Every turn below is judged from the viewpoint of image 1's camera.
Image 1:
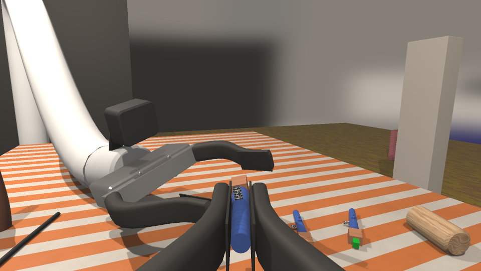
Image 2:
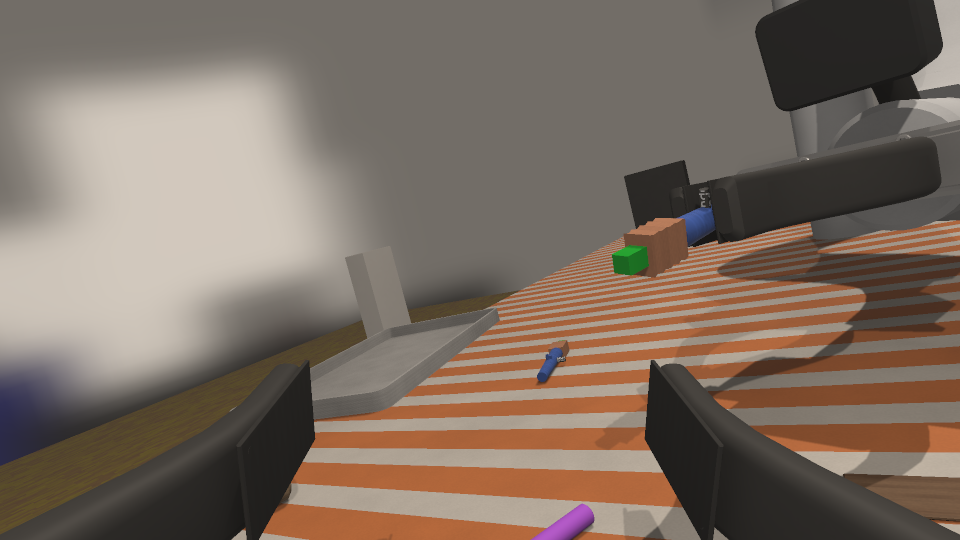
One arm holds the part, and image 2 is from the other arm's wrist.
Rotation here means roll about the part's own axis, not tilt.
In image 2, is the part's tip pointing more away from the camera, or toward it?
toward
